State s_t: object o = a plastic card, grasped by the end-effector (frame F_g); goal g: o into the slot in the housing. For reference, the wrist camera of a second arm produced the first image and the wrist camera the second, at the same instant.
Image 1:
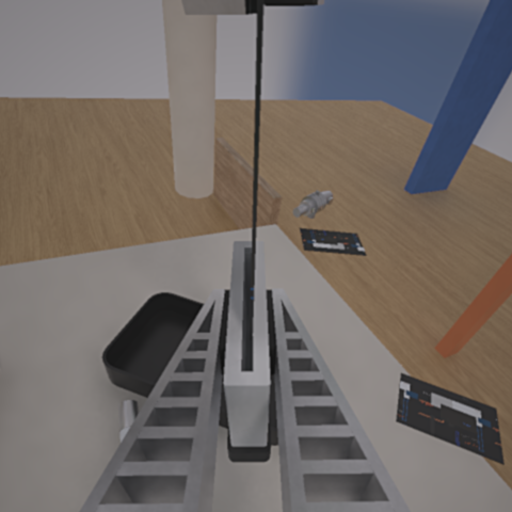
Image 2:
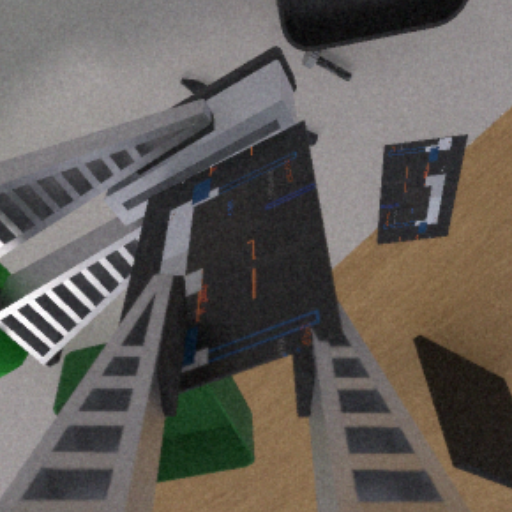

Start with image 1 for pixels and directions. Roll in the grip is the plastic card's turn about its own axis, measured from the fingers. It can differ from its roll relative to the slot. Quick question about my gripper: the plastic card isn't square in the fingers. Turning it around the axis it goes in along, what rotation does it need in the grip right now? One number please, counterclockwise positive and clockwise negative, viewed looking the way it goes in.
-28°
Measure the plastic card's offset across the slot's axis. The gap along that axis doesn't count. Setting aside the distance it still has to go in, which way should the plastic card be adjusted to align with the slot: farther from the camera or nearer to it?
Nearer
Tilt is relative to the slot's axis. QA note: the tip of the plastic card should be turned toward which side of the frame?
Right
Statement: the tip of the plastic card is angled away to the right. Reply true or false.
false
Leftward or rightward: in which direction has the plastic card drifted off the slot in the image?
Rightward
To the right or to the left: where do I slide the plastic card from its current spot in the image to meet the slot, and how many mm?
To the left, 1.7 mm
